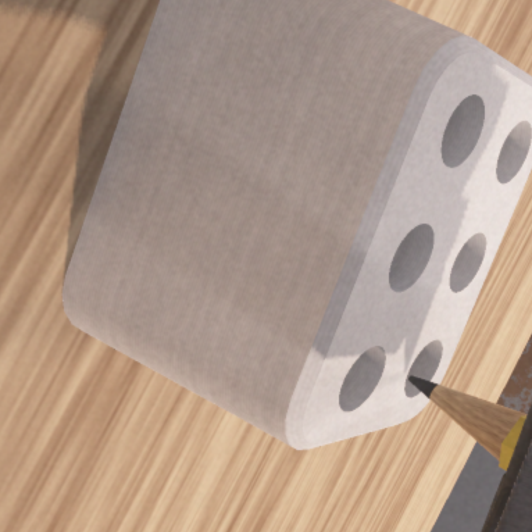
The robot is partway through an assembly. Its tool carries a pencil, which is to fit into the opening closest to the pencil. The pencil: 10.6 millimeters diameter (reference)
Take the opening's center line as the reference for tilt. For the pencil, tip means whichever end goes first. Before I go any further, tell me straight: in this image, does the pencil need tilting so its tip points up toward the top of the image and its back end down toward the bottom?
No

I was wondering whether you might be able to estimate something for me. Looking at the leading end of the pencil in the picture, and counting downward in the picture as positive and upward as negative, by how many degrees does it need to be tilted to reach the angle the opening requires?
+2.1°

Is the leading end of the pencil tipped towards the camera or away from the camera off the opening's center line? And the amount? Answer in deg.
Away, 6.8 deg

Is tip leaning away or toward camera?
away

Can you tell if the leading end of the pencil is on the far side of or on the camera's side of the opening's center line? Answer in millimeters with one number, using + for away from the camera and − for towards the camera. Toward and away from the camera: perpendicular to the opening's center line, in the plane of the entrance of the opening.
-6.4

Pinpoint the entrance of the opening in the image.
(424,368)

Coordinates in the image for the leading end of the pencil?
(410,378)

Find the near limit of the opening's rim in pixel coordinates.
(412,362)

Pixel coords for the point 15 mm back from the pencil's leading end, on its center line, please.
(480,418)

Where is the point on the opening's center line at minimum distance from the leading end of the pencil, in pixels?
(429,371)

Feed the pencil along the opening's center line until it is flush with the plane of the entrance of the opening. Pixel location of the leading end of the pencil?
(404,374)
